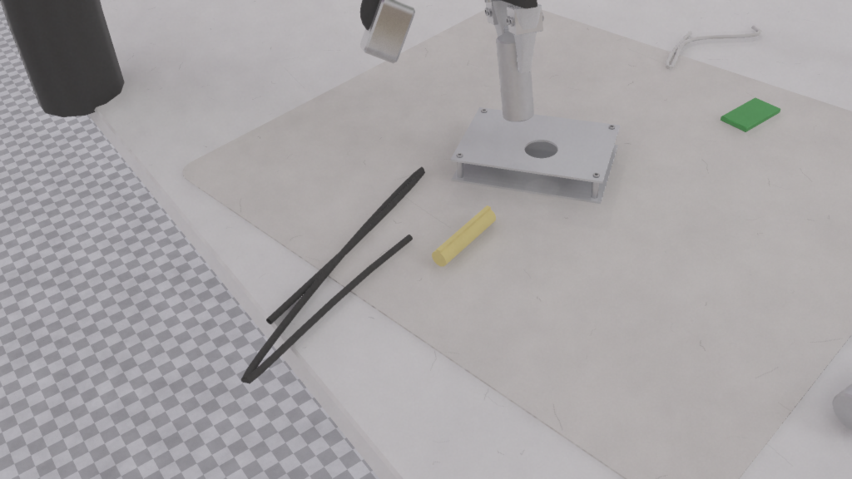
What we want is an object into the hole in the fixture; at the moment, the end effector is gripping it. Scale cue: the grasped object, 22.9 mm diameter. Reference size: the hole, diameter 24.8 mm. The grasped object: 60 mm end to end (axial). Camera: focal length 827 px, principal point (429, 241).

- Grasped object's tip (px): (518, 116)
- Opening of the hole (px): (541, 148)
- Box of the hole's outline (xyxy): [524, 139, 557, 158]
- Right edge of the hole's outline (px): (558, 149)
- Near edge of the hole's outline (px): (541, 158)
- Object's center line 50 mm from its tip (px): (513, 50)
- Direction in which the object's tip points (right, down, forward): [0.13, 0.85, 0.51]
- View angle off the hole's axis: 56°
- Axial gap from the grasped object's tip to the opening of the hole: 25 mm
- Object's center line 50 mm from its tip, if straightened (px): (519, 53)
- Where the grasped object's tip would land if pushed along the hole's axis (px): (518, 144)
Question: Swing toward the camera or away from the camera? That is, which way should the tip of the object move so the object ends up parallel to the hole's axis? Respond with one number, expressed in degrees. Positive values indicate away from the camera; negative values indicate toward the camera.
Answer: 8
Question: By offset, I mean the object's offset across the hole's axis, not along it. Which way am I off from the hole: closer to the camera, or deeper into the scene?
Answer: Deeper into the scene.
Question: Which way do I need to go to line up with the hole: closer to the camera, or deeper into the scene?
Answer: Closer to the camera.
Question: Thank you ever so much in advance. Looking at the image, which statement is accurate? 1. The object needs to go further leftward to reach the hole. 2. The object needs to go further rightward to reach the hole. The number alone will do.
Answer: 2
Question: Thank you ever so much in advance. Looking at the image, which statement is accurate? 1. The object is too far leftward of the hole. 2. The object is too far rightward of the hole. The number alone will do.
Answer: 1
